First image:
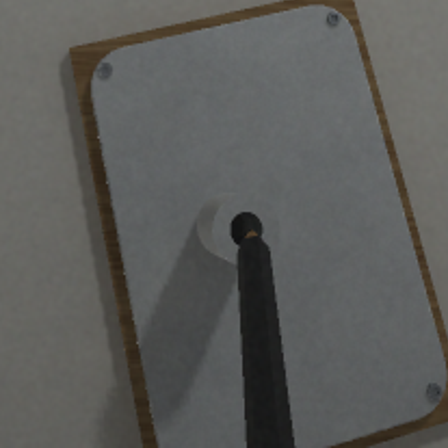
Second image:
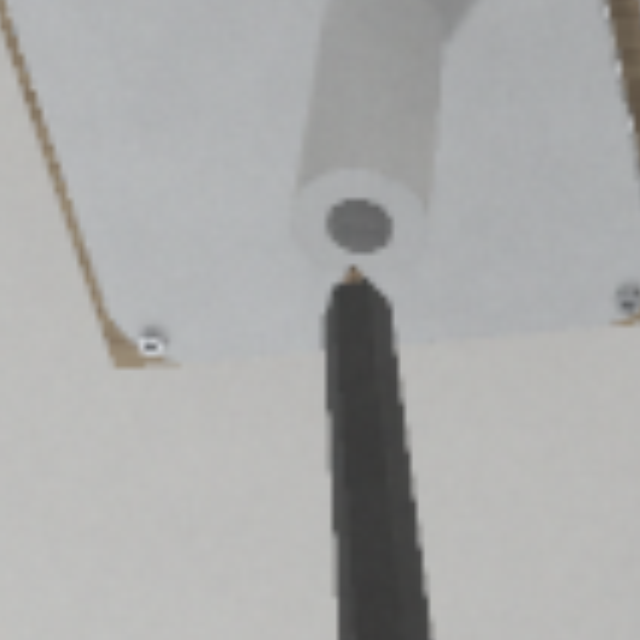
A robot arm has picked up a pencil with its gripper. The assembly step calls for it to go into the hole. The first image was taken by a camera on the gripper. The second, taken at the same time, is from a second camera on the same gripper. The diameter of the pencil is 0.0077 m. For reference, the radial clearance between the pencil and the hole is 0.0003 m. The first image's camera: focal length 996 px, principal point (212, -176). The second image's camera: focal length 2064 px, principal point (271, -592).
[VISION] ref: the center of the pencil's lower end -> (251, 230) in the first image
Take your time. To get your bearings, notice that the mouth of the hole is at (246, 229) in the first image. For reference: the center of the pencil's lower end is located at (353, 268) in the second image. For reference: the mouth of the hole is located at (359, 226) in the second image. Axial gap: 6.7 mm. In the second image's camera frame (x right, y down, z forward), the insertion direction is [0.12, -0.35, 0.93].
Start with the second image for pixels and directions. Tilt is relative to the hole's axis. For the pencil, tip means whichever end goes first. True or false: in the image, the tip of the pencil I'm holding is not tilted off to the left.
False
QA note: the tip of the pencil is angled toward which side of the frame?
Left
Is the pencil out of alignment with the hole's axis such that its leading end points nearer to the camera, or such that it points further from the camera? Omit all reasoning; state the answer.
Further
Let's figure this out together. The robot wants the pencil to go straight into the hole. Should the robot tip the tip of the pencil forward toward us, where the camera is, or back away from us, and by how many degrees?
Forward toward us, 21 degrees.
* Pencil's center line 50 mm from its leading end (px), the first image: (261, 340)
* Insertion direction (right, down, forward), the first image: [-0.12, 0.34, 0.93]
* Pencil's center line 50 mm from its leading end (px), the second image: (373, 500)
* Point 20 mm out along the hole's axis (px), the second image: (344, 358)
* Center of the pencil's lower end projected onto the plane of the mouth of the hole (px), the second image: (358, 226)
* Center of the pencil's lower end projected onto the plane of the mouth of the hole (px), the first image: (247, 229)
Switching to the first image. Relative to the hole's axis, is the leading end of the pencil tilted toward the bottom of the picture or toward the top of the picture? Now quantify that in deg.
Up, 21°
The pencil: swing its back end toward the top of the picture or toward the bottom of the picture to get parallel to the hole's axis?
Up
